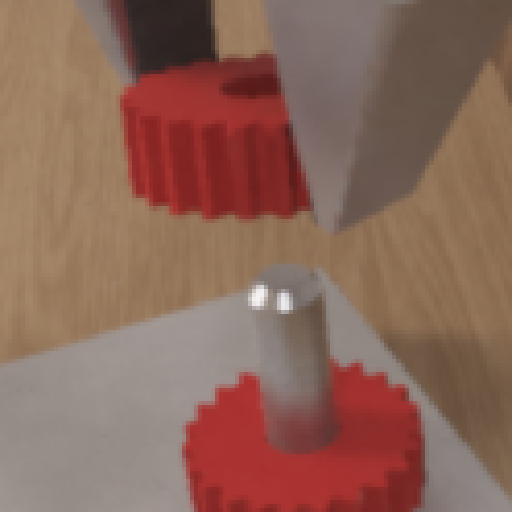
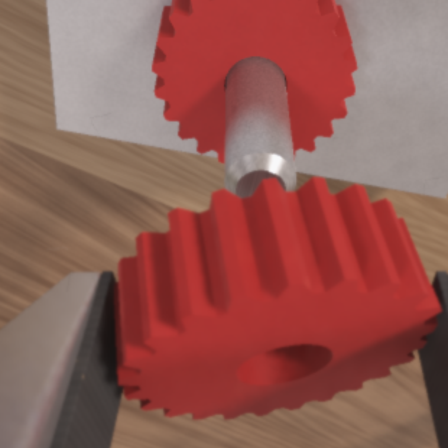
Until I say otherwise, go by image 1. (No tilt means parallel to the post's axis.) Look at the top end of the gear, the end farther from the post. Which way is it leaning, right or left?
Right
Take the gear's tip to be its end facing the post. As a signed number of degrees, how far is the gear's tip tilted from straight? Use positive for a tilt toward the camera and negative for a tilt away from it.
+12°
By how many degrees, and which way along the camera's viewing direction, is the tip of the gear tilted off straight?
12° toward the camera
